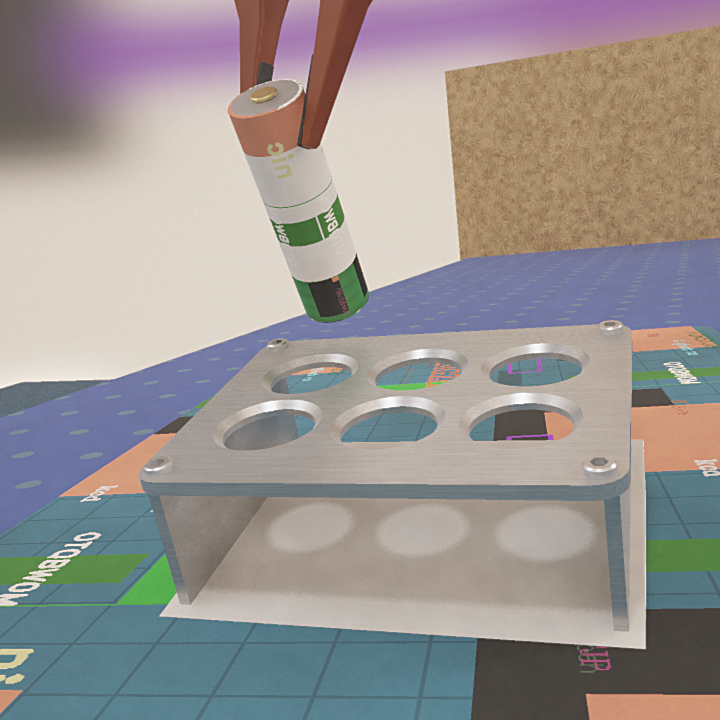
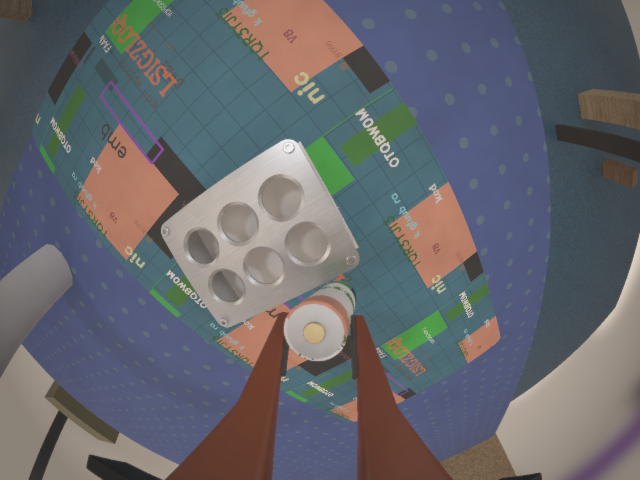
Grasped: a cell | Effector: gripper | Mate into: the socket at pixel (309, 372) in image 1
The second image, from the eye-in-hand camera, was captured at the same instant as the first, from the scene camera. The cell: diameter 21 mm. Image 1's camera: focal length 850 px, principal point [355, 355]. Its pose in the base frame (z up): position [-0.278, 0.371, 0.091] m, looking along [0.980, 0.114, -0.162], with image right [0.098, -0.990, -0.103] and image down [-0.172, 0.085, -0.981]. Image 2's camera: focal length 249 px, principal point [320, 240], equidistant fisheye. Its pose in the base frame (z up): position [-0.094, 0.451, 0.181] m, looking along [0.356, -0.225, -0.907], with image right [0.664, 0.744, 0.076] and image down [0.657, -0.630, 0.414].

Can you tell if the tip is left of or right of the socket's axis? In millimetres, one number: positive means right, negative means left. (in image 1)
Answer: +12.0
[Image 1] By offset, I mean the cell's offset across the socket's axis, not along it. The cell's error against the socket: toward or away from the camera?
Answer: Away
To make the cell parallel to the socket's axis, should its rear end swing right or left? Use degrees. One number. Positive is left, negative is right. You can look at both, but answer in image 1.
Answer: -8
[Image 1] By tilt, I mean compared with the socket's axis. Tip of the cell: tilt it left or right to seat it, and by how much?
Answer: Left by 8°
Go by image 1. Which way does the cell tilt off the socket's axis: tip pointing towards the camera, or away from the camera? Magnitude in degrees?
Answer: Away, 18°
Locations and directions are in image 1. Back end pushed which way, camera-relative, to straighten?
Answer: Away from the camera.
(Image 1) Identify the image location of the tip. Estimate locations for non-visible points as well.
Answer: [337, 302]
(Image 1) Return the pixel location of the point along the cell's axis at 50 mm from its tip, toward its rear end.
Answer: [288, 163]
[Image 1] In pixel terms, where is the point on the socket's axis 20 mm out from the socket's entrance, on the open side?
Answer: [296, 306]
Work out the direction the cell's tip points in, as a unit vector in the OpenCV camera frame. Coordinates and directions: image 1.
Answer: [0.26, 0.73, 0.63]
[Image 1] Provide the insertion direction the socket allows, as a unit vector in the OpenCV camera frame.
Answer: [0.17, 0.92, 0.35]
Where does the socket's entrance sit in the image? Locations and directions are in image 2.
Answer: [307, 244]
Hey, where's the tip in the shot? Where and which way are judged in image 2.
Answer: [338, 297]
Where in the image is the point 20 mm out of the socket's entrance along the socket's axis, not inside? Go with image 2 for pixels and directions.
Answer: [304, 254]
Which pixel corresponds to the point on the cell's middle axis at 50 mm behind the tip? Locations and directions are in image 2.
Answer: [324, 317]
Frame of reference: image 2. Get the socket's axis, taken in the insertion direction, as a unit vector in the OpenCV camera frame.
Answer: [0.03, -0.24, 0.97]
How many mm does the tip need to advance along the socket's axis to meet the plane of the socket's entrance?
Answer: 8.8 mm
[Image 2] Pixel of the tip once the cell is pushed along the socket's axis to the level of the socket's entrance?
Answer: [338, 291]
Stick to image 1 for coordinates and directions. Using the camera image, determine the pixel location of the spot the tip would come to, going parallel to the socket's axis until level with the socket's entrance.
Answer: [342, 328]
